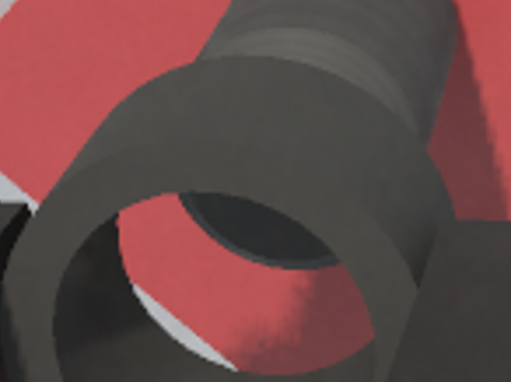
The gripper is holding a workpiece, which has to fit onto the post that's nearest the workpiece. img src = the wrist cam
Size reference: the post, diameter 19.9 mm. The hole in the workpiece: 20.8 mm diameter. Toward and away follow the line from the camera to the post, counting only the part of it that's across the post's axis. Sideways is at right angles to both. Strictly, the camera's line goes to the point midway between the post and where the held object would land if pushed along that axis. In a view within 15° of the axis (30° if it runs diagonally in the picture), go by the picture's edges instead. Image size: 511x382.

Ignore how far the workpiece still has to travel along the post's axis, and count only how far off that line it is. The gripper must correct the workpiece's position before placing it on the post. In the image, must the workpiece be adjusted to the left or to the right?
To the left
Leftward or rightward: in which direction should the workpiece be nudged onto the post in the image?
Leftward
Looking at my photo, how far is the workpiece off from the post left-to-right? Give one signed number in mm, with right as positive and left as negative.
+0.6 mm
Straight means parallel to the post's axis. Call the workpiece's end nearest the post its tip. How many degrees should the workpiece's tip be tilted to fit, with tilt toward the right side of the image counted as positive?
-2°
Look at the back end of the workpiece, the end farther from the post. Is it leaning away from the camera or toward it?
Away
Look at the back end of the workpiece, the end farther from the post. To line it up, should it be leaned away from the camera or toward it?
Toward it
